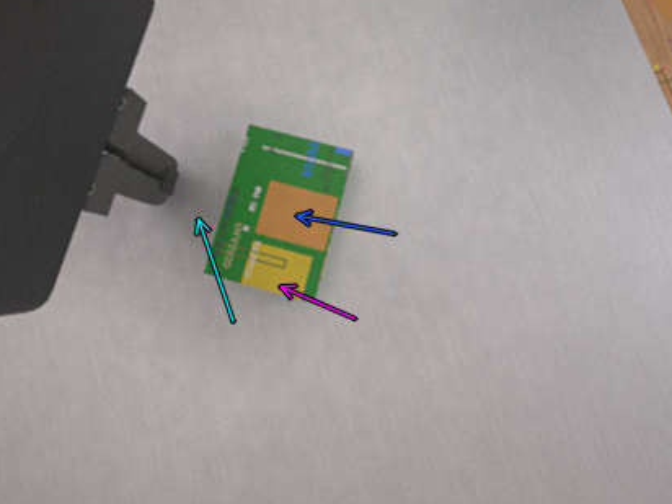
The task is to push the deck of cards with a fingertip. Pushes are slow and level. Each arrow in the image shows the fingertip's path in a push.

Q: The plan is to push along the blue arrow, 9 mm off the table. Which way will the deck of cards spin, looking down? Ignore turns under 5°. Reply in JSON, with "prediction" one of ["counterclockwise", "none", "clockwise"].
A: {"prediction": "none"}
